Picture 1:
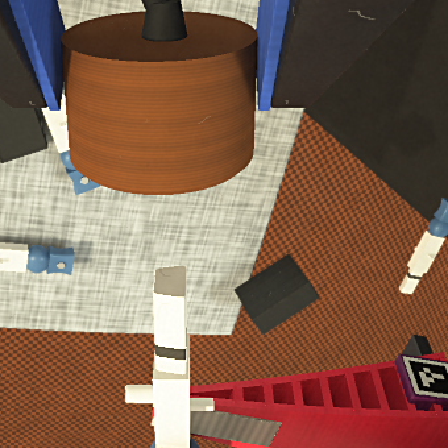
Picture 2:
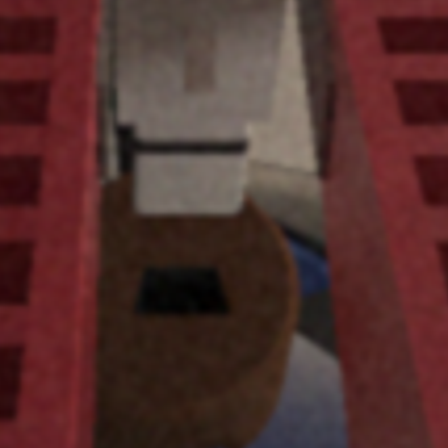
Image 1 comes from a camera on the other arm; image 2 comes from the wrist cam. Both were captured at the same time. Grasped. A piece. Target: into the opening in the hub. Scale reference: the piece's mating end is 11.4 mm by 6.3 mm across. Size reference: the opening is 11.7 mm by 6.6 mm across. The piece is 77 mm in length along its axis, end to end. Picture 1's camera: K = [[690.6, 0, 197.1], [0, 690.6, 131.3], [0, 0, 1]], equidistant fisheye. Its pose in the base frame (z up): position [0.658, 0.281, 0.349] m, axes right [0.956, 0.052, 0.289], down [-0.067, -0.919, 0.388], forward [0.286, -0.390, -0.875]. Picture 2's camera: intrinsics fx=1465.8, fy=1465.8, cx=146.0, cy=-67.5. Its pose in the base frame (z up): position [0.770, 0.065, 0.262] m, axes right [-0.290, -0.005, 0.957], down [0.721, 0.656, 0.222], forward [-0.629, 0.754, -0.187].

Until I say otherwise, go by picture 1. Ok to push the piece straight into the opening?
Yes. It's lined up and straight, so push it straight in.
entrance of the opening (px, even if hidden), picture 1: [166, 159]
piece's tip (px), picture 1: [170, 280]
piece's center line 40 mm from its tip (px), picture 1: [173, 421]
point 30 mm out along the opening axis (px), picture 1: [169, 296]
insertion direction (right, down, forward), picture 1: [0.00, -0.92, -0.39]
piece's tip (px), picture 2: [187, 188]
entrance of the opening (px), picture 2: [181, 290]
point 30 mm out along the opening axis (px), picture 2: [187, 169]
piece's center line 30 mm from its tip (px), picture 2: [196, 30]
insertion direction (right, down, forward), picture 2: [0.00, 0.62, 0.79]
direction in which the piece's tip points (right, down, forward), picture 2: [-0.01, 0.62, 0.79]
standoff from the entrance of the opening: 26 mm
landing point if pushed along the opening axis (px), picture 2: [181, 291]
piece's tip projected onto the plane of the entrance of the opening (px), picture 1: [167, 159]
